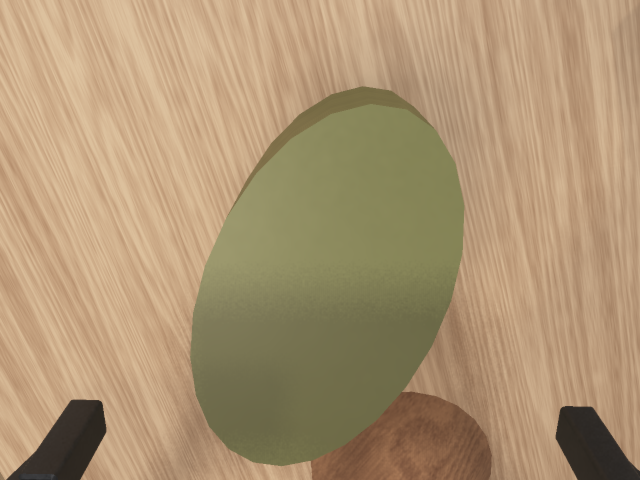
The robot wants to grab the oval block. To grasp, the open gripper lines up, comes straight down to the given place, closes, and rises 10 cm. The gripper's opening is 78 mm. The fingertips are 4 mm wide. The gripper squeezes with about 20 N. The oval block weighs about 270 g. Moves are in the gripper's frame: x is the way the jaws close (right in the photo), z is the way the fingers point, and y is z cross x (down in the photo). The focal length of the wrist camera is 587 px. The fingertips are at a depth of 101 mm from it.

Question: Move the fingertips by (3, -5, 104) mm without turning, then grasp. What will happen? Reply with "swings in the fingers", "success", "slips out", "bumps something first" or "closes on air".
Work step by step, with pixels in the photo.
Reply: Open fingertips: (225, 209) and (457, 210)
Their height above the table: 10 mm
Way in: clear.
The fingers overlap it by 34 mm from their tips.
Width at the pads: 71 mm
Once gripped, the pads press on it about 15° from head-on.
Weight: about 270 g
Center of mass: (322, 276), 19 mm horizontally from the middle of where it's gripped
The pads can hold that.
Answer: success

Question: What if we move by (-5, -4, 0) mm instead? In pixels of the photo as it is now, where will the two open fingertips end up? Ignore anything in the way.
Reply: (71, 398) and (527, 404)

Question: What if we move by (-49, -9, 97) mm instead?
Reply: (62, 203) and (301, 204)
